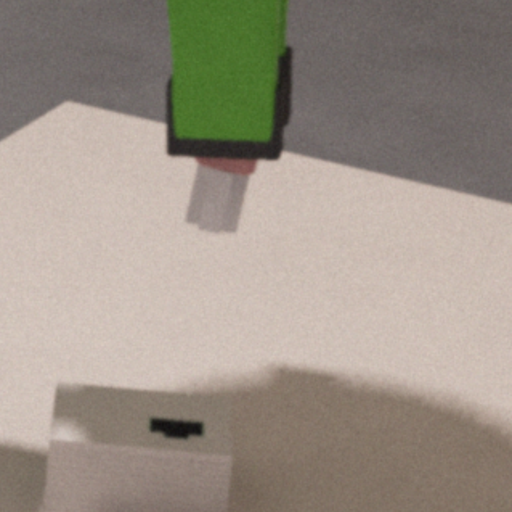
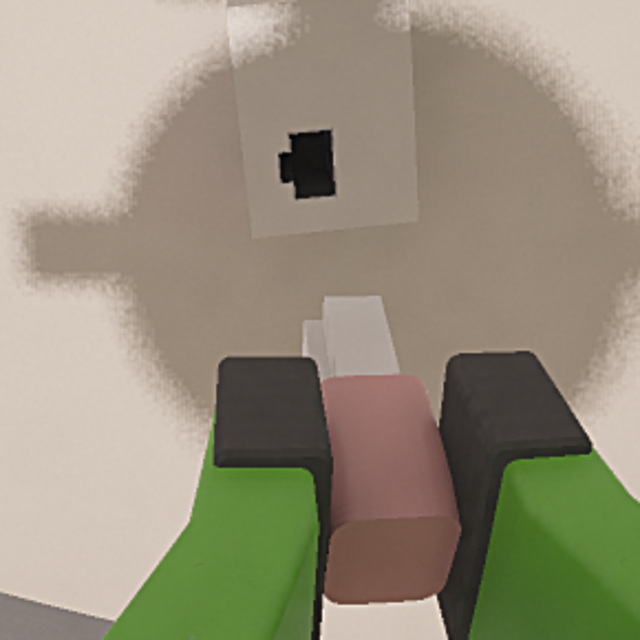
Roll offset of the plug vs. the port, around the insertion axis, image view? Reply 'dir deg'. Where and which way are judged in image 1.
cw 6
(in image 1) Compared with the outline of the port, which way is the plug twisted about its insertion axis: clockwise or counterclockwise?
It's twisted clockwise.
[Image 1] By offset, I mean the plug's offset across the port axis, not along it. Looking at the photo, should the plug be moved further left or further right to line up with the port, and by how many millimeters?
Further left, 3 mm
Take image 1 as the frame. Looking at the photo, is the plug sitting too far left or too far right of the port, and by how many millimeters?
Too far right, 3 mm
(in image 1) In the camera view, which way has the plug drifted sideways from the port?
To the right
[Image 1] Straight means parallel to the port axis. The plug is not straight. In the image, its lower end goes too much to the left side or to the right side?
left
